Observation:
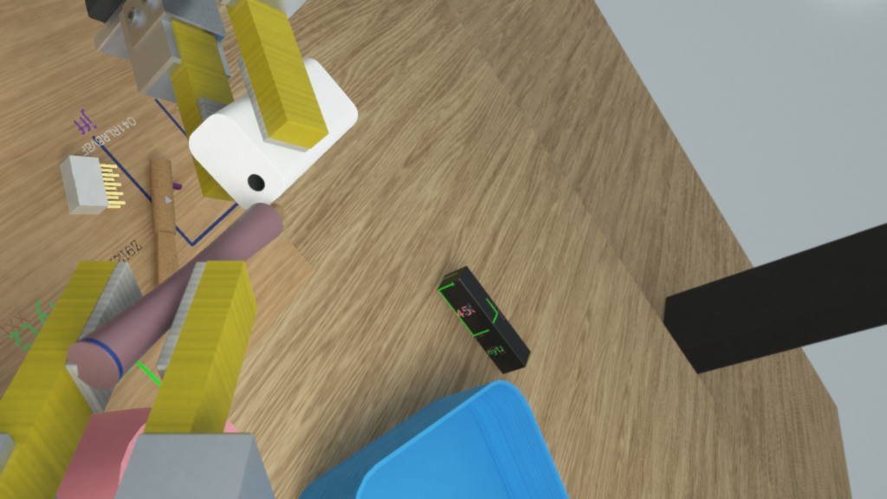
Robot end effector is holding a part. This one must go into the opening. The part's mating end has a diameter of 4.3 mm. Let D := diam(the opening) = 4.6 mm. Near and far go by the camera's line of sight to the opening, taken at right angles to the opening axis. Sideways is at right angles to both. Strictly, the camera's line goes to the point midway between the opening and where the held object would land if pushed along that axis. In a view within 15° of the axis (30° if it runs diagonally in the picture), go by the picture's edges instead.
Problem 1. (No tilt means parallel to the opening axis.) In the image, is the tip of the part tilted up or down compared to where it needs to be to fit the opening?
down
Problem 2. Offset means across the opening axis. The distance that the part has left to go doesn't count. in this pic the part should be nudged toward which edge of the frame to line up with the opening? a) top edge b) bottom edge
a
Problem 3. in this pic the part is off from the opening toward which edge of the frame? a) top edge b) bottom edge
b
